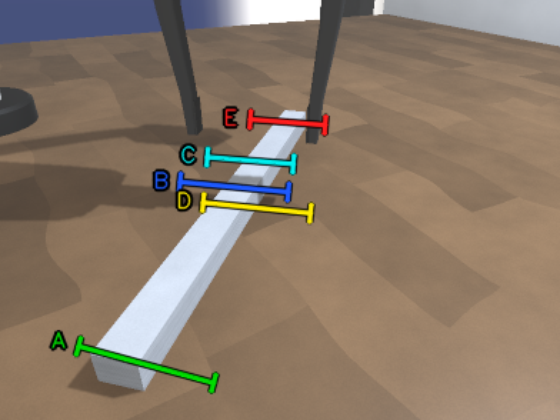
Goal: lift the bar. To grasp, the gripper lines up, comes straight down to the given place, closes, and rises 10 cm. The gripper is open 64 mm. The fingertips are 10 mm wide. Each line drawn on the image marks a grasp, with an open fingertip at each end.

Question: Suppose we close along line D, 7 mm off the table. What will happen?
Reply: It's held firmly, and lifts cleanly.
